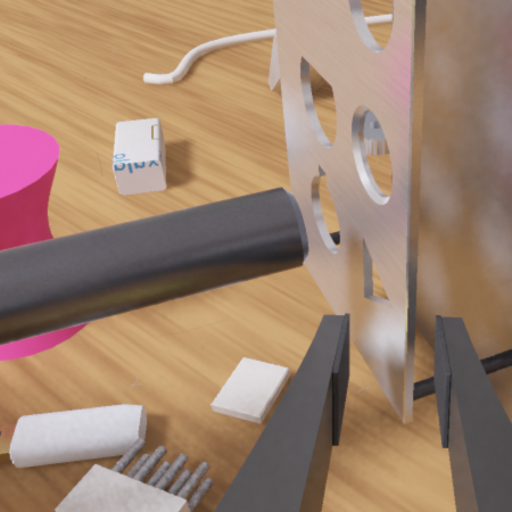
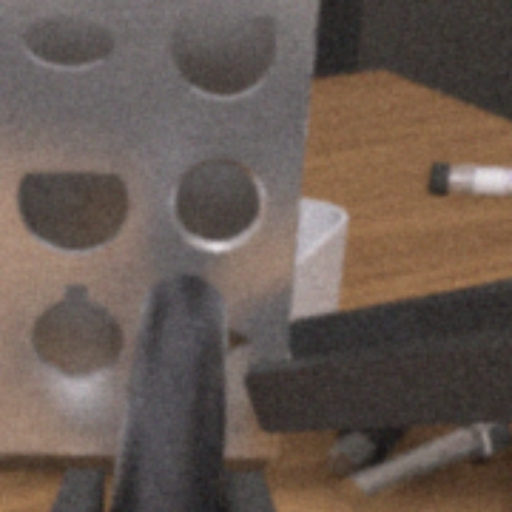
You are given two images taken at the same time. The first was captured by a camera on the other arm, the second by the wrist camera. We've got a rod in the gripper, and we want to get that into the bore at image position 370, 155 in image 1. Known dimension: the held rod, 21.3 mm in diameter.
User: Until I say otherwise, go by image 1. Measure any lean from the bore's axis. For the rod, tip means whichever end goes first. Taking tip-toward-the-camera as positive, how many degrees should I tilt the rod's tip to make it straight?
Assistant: -3 degrees
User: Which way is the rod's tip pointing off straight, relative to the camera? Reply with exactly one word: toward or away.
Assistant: toward
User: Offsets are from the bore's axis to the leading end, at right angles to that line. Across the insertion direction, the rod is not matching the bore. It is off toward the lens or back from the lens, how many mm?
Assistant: Back from the lens, 17.7 mm.
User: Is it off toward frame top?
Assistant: No
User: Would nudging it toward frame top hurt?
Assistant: No
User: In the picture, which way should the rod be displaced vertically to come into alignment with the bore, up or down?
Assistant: Up
